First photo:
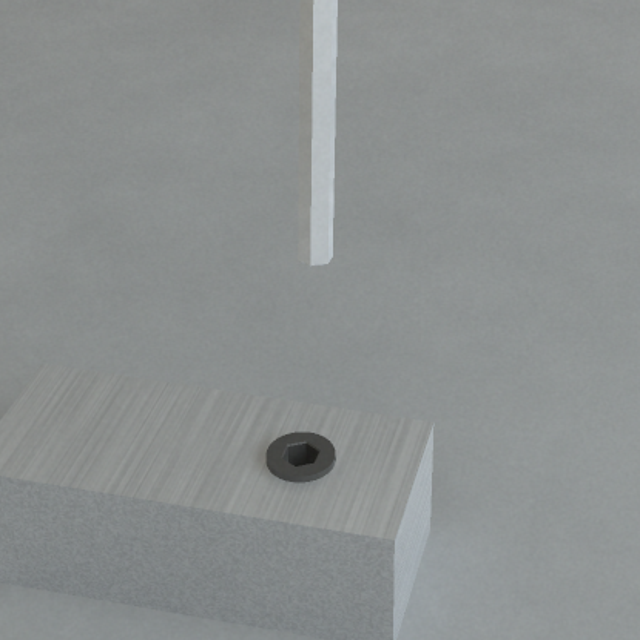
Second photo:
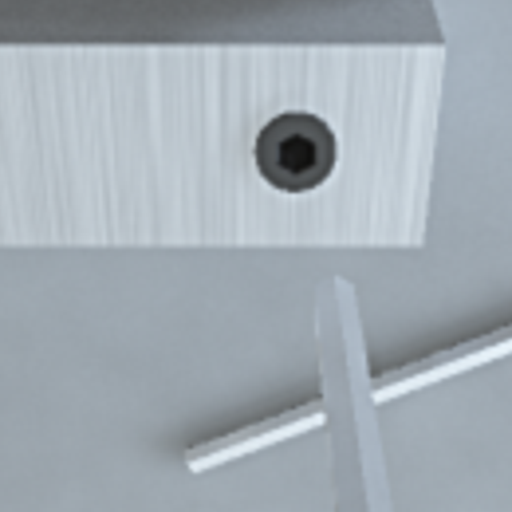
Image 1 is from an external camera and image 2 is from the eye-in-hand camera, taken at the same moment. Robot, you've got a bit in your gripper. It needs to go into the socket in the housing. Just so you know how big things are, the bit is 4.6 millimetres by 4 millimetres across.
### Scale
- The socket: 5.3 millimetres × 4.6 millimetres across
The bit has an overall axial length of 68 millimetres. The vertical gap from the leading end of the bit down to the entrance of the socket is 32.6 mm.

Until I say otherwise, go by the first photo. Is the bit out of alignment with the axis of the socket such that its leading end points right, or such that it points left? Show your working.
Leading end at (315,260)
30 mm back along its center line: (318,34)
If it were straight, that would be at (310,46)
The difference has a component of 9.0 px right
At about 8.46 px/mm, that's 9.0 / 8.46 = 1.1 mm
Its back end leans asin(1.1 / 30) = 2° that way, so its leading end points left
So: Left
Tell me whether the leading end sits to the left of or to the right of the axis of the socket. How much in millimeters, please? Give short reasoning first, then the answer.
Leading end at (315,260), socket at (300,453)
Gap along the axis ≈ 32.6 mm
Pushed straight in, it lands at (320,452)
Its miss has a component of 19.4 px right
Scale that way ≈ 7.06 px/mm
Offset = 19.4 / 7.06 = 2.7 mm
So: Right, 2.7 mm
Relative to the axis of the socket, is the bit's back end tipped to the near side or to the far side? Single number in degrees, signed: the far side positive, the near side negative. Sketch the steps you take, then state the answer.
If it were straight, the bit would be seen about 57° from end-on
It's seen about 65° from end-on
Its back end leans 65 - 57 = 8° to the far side, so its leading end points to the near side
So: 8
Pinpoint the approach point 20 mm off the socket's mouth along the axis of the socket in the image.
(296,340)
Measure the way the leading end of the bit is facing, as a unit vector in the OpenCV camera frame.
[-0.06, 0.89, 0.45]
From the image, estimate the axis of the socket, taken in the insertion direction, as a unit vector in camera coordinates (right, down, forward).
[-0.04, 0.82, 0.57]
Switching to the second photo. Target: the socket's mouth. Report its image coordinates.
(296,155)
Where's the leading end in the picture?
(332,294)
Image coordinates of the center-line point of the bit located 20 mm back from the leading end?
(346,389)
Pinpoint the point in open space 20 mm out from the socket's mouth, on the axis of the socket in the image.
(302,239)
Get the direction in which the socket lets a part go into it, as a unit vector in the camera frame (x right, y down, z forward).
[0.00, -0.69, 0.72]
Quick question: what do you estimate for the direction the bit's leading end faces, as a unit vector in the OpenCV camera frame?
[0.01, -0.58, 0.81]
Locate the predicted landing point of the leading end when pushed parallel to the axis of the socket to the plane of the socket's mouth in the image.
(317,147)
